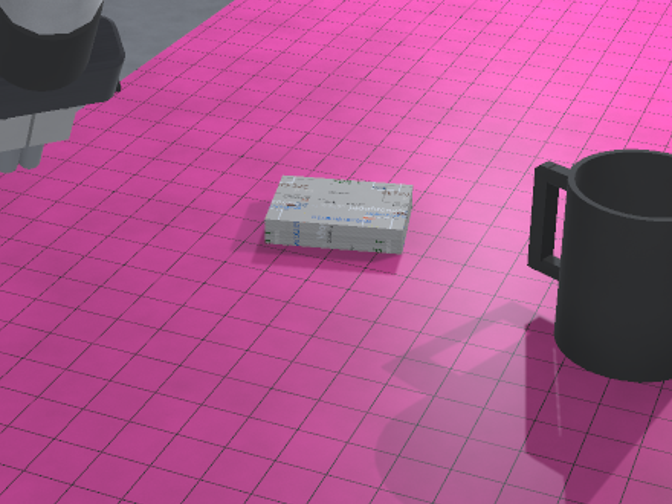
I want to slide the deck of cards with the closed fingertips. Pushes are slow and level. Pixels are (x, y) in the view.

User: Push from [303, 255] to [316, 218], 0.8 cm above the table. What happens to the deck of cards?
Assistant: It slides, and turns clockwise by about 15° (seen from above).
